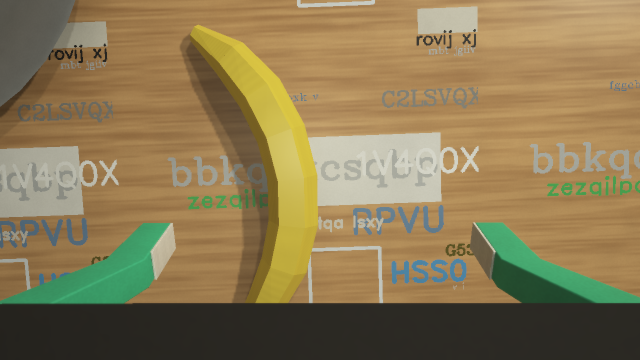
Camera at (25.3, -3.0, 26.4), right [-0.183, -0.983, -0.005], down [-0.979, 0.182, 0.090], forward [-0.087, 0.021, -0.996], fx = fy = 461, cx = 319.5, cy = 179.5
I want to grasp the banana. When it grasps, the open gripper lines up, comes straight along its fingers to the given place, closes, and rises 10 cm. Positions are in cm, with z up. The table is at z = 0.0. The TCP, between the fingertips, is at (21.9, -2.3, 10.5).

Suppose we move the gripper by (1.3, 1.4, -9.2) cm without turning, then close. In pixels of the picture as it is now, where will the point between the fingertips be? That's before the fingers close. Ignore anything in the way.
(292, 181)

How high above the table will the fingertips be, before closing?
1.3 cm

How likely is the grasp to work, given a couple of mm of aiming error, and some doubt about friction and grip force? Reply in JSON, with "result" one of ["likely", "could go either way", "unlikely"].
{"result": "could go either way"}

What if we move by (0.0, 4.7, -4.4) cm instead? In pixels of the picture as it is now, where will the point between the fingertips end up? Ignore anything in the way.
(219, 233)

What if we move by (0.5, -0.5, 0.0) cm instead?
(334, 218)

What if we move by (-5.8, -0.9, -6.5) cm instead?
(361, 316)
